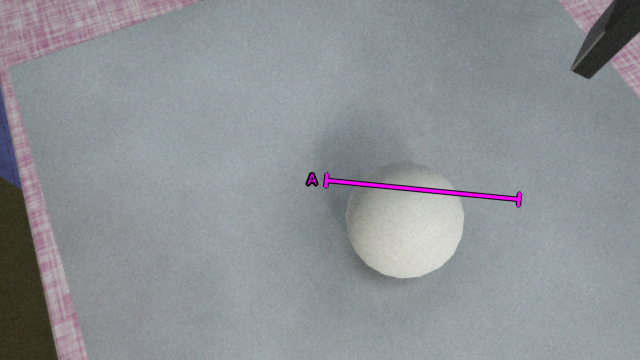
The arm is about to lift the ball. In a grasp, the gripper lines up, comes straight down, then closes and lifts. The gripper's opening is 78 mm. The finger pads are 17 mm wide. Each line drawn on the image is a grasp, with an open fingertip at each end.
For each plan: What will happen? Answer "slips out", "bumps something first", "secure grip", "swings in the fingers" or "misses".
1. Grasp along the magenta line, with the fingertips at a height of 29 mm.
secure grip
